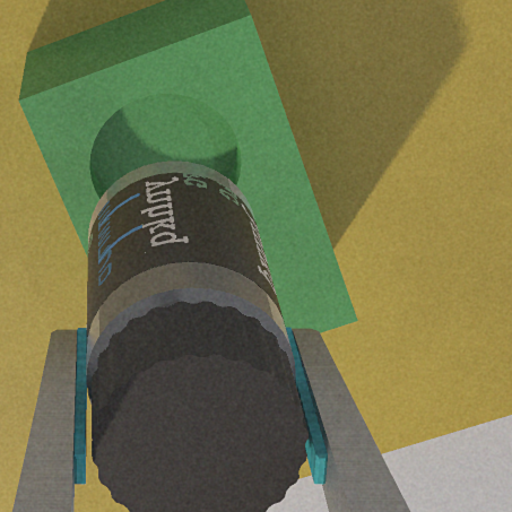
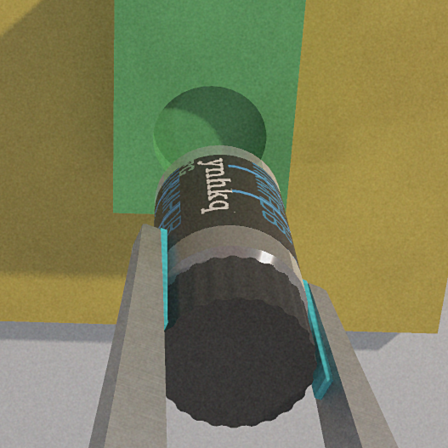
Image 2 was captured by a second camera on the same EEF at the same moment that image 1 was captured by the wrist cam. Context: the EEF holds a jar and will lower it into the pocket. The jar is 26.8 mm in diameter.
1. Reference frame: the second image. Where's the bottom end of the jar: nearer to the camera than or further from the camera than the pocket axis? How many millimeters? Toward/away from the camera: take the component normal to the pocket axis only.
Further, 0.9 mm

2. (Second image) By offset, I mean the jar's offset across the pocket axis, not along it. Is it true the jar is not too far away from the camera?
No

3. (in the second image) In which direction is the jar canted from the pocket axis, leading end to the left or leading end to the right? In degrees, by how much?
0°
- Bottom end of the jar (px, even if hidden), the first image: (171, 232)
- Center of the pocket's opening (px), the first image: (165, 164)
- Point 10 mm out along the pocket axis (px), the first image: (168, 187)
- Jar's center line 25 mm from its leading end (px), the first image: (181, 311)
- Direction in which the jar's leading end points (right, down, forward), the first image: [0.02, -0.39, 0.92]
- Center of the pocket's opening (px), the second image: (209, 139)
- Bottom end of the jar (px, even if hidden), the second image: (216, 197)
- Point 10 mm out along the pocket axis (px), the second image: (211, 156)
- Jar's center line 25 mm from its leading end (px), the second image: (224, 259)
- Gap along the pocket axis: 29.0 mm
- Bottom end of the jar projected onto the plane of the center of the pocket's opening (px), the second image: (210, 142)
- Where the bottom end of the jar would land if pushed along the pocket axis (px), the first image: (162, 161)

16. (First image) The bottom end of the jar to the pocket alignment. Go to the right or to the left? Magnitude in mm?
Right, 0.5 mm
